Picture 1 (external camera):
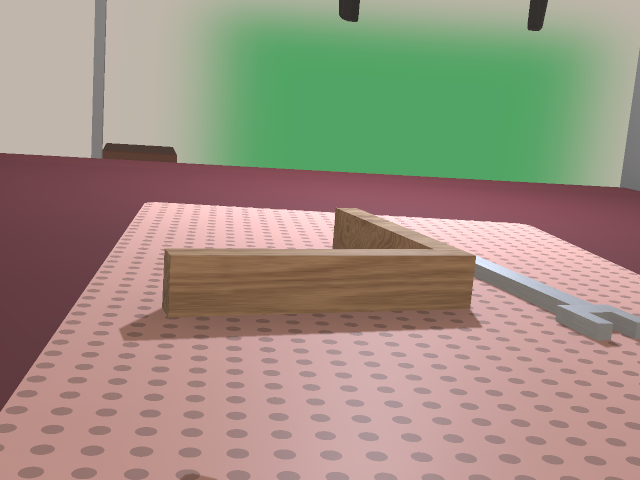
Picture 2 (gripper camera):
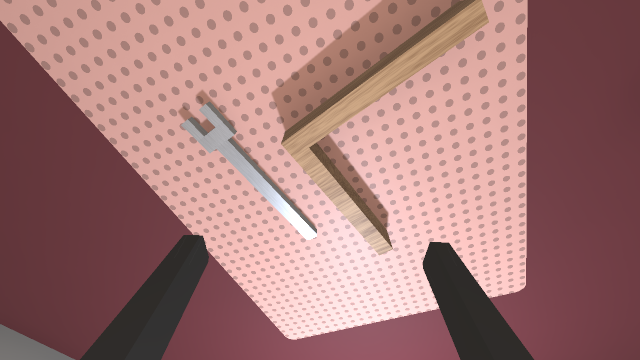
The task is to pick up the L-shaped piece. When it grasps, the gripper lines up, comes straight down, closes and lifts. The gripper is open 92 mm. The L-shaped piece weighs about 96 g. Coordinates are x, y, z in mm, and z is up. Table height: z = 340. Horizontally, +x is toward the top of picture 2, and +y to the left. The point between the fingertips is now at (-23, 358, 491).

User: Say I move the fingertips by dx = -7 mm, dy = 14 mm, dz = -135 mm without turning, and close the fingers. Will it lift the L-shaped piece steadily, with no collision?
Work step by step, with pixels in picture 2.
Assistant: Open fingertips: (252, 139) and (355, 143)
Their height above the table: 16 mm
Way in: clear.
The fingers overlap it by 15 mm from their tips.
Width at the pads: 32 mm
Once gripped, the pads press on it about 20° from head-on.
Weight: about 96 g
Center of mass: (357, 146), 50 mm horizontally from the middle of where it's gripped
The pads can hold that.
Answer: Yes.

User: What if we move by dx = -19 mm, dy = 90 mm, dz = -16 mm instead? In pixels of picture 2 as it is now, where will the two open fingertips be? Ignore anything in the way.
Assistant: (53, 247) and (232, 252)
